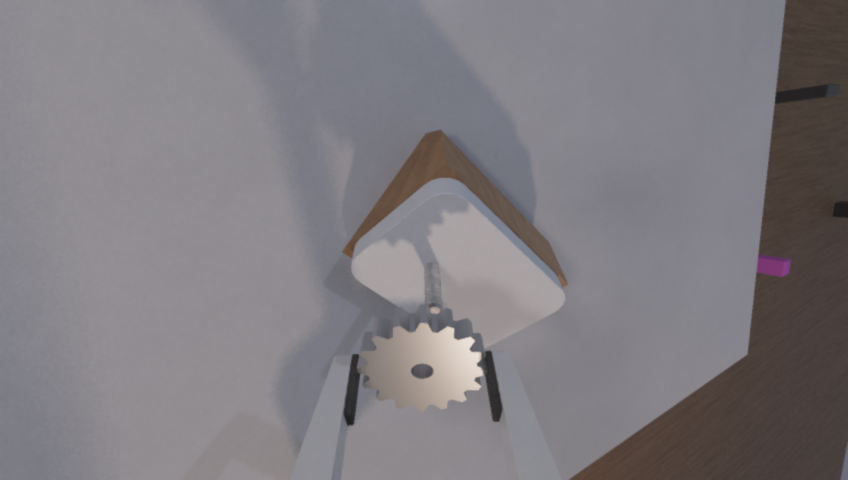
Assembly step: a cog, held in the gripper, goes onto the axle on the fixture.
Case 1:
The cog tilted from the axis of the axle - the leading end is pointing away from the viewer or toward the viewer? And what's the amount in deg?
8 deg away
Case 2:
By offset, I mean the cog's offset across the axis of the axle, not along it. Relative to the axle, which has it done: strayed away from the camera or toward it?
toward
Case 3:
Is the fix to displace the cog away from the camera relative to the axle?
Yes
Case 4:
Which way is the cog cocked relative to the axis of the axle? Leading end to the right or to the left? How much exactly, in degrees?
1 deg right
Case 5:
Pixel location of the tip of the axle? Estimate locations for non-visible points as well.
[434, 310]
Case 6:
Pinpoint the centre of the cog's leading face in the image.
[422, 351]
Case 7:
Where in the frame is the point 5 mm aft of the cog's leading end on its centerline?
[422, 364]
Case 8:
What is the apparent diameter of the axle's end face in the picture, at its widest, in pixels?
12
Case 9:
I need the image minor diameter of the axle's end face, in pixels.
8
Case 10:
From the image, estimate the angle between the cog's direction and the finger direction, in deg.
8
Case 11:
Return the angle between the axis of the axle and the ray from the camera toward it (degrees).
50
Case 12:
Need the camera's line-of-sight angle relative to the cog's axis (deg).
48
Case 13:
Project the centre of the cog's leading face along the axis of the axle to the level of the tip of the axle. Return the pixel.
[421, 306]
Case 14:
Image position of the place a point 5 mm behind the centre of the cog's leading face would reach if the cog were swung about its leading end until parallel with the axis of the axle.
[422, 365]
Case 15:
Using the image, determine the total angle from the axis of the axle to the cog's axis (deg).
8
